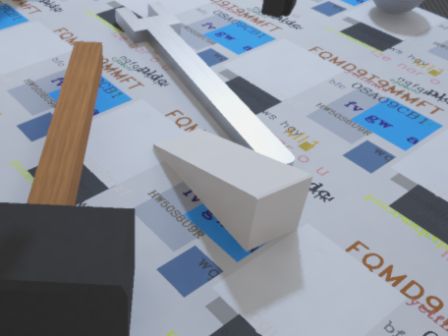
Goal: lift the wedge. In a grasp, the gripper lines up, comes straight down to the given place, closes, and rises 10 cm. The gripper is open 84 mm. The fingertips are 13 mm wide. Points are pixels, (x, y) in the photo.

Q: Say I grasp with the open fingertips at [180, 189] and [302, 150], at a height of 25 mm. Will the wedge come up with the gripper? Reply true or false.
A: true
